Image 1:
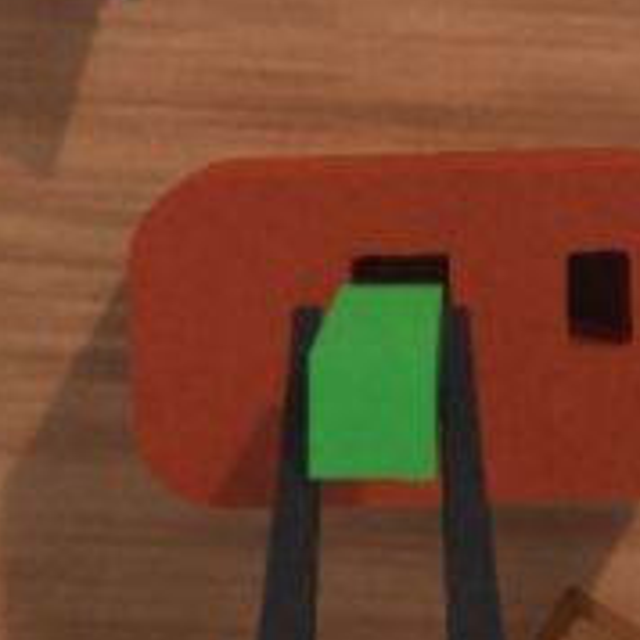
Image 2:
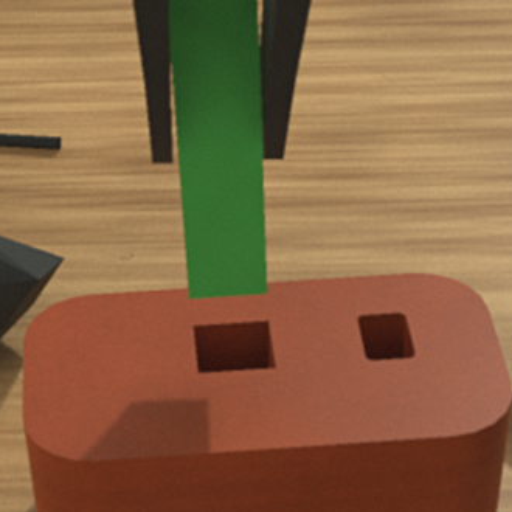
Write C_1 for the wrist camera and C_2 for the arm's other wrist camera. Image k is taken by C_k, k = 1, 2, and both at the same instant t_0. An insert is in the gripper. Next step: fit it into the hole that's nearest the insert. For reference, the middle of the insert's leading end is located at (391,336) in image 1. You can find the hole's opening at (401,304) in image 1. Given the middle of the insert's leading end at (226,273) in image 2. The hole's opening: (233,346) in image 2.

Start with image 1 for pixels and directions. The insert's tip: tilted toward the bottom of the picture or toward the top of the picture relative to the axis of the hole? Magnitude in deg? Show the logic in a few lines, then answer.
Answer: Tip at (391,336)
30 mm back along its center line: (378,390)
If it were straight, that would be at (387,390)
The difference has a component of 0.2 px toward the top of the picture
At about 12.95 px/mm, that's 0.2 / 12.95 = 0.0 mm
Its rear end leans asin(0.0 / 30) = 0° that way
So: 0°

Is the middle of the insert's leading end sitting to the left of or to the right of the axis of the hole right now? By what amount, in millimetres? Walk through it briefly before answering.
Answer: Tip at (391,336), hole at (401,304)
Gap along the axis ≈ 11.8 mm
Pushed straight in, it lands at (393,318)
Its miss has a component of 7.8 px to the left
Scale that way ≈ 10.6 px/mm
Offset = 7.8 / 10.6 = 0.7 mm
So: Left, 0.7 mm

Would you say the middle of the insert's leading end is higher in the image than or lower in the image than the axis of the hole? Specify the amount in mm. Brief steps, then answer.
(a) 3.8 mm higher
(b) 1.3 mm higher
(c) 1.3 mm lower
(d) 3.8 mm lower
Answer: Tip at (391,336), hole at (401,304)
Gap along the axis ≈ 11.8 mm
Pushed straight in, it lands at (393,318)
Its miss has a component of 13.9 px toward the bottom of the picture
Scale that way ≈ 10.54 px/mm
Offset = 13.9 / 10.54 = 1.3 mm
So: c

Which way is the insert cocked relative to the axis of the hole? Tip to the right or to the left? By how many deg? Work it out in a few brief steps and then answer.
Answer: Tip at (391,336)
30 mm back along its center line: (378,390)
If it were straight, that would be at (387,390)
The difference has a component of 9.3 px to the left
At about 13.05 px/mm, that's 9.3 / 13.05 = 0.7 mm
Its rear end leans asin(0.7 / 30) = 1° that way, so its tip points to the right
So: Right, 1°
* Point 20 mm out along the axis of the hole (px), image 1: (399,334)
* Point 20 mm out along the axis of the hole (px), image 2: (230,206)
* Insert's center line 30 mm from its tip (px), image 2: (213,32)
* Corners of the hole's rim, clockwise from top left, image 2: (193,325), (268,320), (276,368), (197,373)
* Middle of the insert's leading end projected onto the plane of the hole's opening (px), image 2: (228,353)

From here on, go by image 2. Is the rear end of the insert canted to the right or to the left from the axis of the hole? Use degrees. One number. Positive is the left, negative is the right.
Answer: +1
